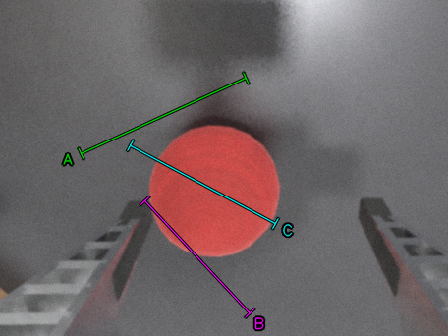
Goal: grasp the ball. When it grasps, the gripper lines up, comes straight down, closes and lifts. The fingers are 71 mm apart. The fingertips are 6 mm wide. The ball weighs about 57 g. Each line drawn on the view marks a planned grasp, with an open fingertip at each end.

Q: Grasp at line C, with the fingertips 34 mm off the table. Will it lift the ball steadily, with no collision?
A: Yes
